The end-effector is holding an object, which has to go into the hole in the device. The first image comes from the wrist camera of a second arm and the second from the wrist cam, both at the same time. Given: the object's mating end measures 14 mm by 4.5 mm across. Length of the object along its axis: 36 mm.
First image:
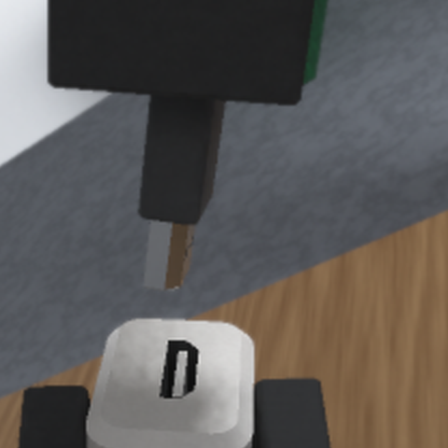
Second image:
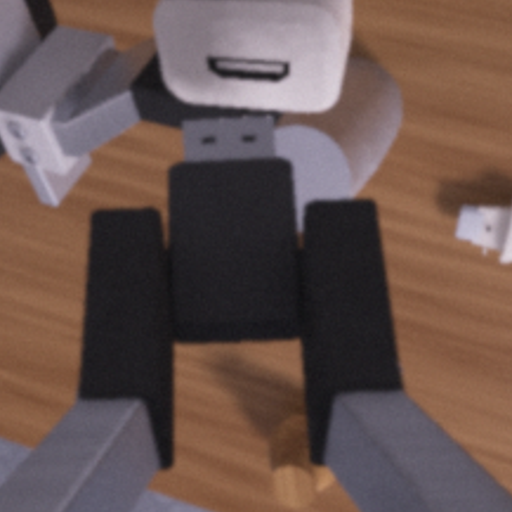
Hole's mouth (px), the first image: x=180, y=368
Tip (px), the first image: x=168, y=276
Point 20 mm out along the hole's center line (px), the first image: x=182, y=243
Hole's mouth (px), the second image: x=248, y=69
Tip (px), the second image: x=228, y=126
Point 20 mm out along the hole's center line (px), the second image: x=222, y=157
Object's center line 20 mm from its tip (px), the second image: x=232, y=233
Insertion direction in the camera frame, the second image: [0.24, -0.81, 0.53]
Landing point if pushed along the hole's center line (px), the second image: x=247, y=61
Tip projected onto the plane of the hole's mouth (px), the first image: x=168, y=367

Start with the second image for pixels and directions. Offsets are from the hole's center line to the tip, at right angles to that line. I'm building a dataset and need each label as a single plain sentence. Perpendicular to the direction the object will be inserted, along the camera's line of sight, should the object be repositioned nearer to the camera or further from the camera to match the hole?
It should be repositioned further from the camera.

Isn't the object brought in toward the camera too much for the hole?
Yes

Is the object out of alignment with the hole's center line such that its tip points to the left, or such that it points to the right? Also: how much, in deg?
15 degrees left

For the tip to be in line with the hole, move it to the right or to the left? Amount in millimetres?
0.5 mm right

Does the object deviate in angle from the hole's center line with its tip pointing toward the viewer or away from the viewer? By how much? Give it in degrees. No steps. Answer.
1 degree toward

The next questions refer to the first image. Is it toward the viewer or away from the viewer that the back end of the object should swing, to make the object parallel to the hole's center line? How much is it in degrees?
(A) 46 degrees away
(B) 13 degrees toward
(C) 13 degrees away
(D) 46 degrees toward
B

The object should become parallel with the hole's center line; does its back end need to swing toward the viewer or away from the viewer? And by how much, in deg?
13 degrees toward

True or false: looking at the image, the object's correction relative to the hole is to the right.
True

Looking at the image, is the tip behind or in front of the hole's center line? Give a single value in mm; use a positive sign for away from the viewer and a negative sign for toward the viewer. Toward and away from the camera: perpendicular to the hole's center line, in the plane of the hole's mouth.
0.1
